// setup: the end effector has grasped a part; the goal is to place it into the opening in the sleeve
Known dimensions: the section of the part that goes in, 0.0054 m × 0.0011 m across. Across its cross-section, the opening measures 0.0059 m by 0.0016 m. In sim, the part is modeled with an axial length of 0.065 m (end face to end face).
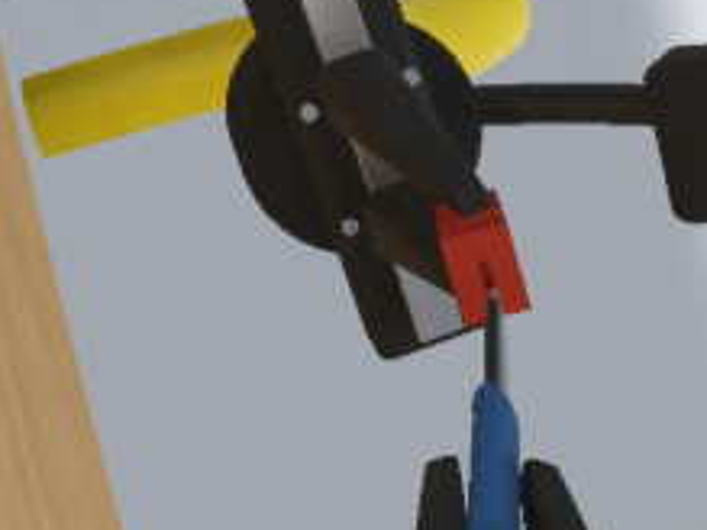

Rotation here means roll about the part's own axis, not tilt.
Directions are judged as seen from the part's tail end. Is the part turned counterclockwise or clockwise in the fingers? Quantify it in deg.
counterclockwise, 22 degrees
